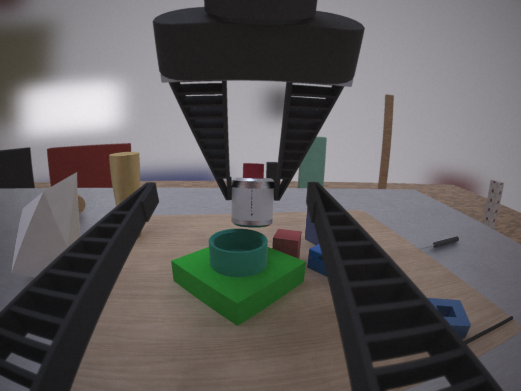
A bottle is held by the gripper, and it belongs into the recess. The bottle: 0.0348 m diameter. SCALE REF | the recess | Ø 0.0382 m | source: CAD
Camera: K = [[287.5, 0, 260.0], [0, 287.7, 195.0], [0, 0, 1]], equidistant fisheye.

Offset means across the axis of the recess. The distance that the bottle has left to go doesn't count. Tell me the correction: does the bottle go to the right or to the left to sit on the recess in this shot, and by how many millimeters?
To the left, 11 millimeters
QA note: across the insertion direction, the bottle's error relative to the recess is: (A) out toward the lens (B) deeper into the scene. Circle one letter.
B
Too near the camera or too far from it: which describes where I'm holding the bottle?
Too far from it.
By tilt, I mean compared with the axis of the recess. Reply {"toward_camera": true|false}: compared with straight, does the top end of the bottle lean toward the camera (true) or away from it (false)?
{"toward_camera": false}
